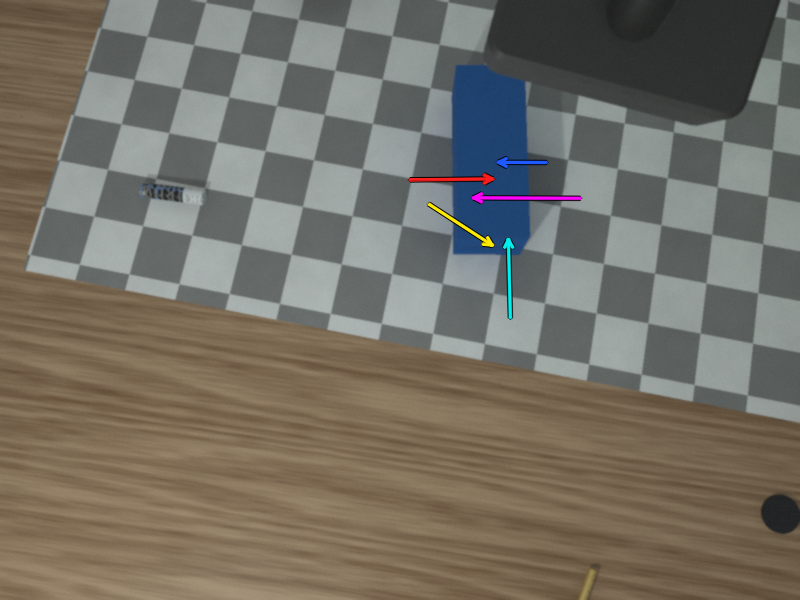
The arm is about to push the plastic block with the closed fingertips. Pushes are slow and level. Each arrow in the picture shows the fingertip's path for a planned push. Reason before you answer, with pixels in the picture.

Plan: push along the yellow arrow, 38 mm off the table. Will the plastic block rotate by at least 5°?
Center of mass: (488, 161)
Path: (429, 204) to (492, 245)
Looking along the push, its line passes 53 mm right of the center of mass.
Pushing on the right turns it counterclockwise.
Answer: Yes.
